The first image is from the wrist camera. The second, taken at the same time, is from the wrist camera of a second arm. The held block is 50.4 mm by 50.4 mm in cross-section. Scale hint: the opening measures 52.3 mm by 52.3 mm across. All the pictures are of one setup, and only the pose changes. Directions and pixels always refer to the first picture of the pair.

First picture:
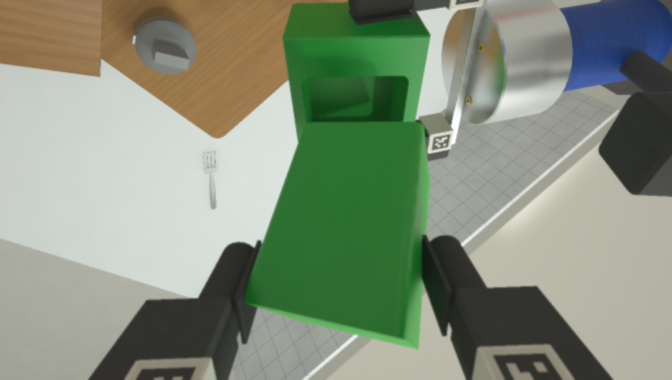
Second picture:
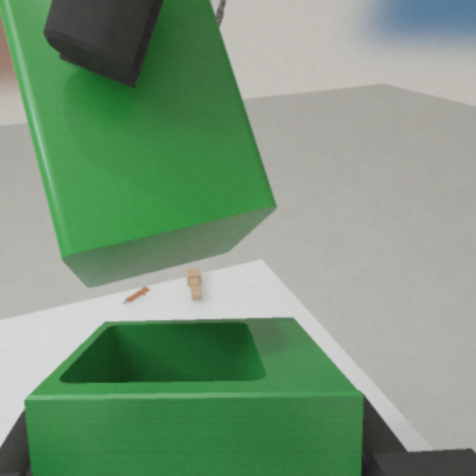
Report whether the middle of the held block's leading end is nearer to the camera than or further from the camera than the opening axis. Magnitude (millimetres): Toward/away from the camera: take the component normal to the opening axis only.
0 mm
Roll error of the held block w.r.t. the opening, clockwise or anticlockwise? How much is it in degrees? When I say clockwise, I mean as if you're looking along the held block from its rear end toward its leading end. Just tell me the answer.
14° anticlockwise
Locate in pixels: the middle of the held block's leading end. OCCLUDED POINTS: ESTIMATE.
[371, 156]
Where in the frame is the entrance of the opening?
[354, 120]
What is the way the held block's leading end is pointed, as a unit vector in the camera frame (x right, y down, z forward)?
[0.21, -0.82, 0.53]
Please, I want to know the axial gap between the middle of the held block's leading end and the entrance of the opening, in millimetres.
29

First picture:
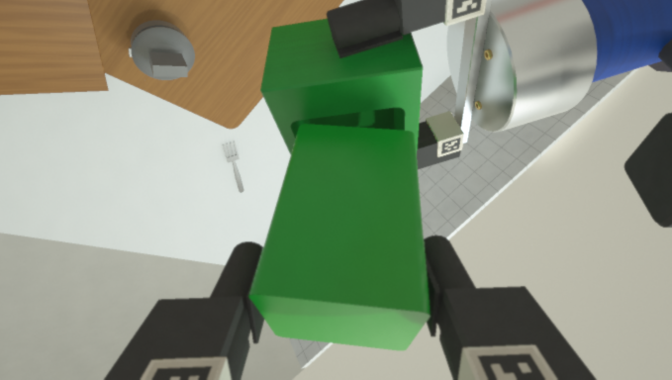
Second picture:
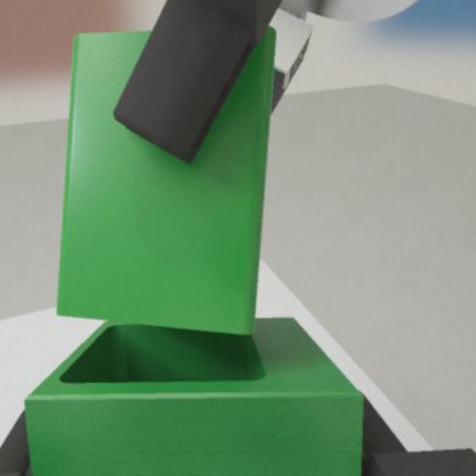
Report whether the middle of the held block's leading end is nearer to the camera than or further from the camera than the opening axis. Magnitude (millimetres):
1 mm nearer
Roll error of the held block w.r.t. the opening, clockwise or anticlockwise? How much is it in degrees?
8° clockwise
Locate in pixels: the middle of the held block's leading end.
[354, 165]
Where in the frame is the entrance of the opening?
[352, 149]
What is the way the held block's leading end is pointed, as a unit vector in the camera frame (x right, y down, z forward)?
[0.10, -0.72, 0.69]
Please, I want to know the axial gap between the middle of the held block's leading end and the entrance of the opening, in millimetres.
10

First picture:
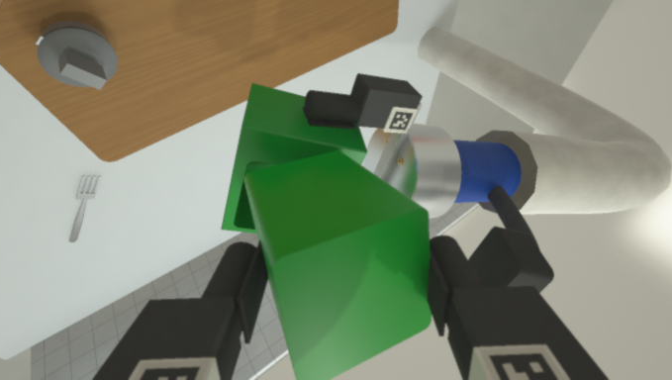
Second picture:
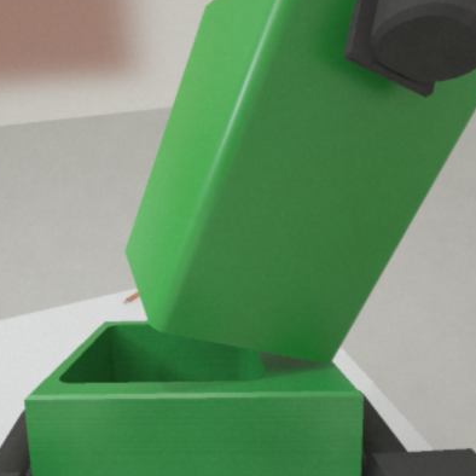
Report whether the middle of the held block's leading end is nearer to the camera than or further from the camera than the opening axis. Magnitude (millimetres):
13 mm nearer
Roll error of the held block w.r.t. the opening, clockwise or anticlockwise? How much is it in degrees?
21° anticlockwise
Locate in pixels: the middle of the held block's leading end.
[303, 206]
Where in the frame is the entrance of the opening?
[286, 202]
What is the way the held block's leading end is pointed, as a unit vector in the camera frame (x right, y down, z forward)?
[-0.40, -0.25, 0.88]
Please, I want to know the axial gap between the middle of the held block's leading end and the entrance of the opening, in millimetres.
15

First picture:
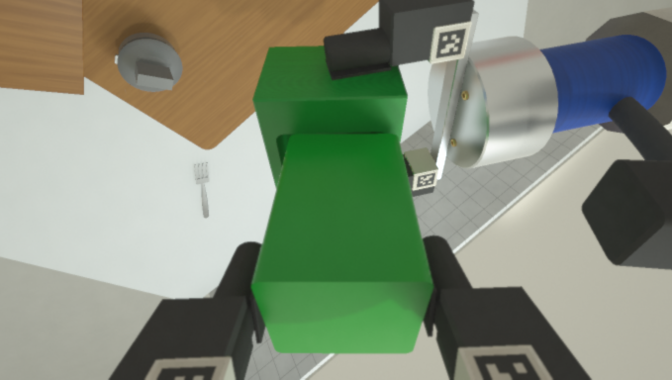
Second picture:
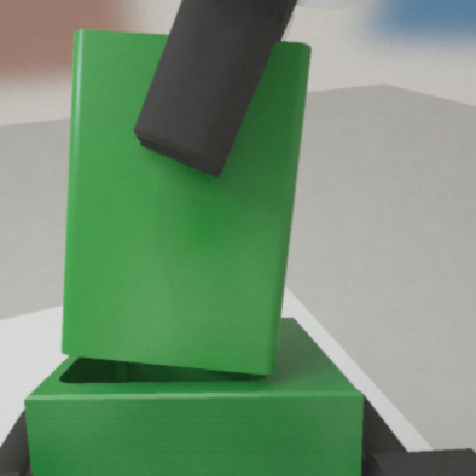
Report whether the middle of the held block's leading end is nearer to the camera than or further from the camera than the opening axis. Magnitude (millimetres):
2 mm nearer
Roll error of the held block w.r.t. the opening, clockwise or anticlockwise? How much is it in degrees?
0°
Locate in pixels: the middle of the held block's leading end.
[344, 175]
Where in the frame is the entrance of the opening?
[333, 170]
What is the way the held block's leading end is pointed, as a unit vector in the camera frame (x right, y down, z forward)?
[0.01, -0.60, 0.80]
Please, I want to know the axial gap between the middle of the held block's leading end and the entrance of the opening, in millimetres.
5
